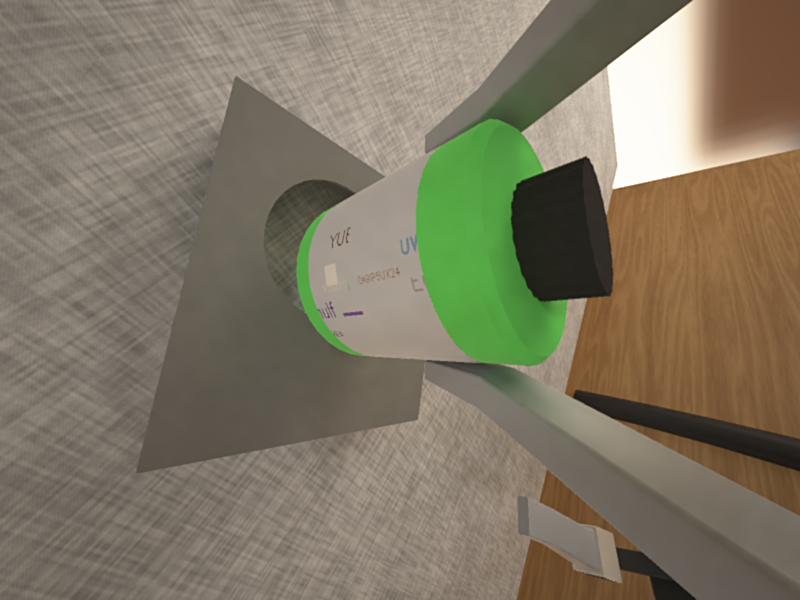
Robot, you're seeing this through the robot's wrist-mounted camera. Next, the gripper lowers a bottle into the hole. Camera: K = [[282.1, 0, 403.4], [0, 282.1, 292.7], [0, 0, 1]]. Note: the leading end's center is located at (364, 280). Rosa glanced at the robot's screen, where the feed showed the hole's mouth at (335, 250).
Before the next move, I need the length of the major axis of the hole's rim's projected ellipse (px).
142

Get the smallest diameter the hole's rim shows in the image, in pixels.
119

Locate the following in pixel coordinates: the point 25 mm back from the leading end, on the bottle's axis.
(416, 268)

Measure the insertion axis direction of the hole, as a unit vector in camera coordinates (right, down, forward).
[-0.72, 0.01, 0.69]

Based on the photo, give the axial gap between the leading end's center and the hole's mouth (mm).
16.9

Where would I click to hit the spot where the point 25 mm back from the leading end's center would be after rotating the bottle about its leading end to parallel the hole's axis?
(415, 276)

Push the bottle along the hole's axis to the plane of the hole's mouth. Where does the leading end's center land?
(338, 281)

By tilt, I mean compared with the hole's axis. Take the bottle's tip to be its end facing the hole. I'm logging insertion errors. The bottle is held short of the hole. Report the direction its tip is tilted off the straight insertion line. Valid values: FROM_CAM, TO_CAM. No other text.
TO_CAM

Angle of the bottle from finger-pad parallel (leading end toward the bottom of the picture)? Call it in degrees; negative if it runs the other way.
6

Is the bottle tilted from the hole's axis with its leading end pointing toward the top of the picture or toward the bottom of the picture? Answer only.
down

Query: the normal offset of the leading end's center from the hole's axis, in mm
12.7
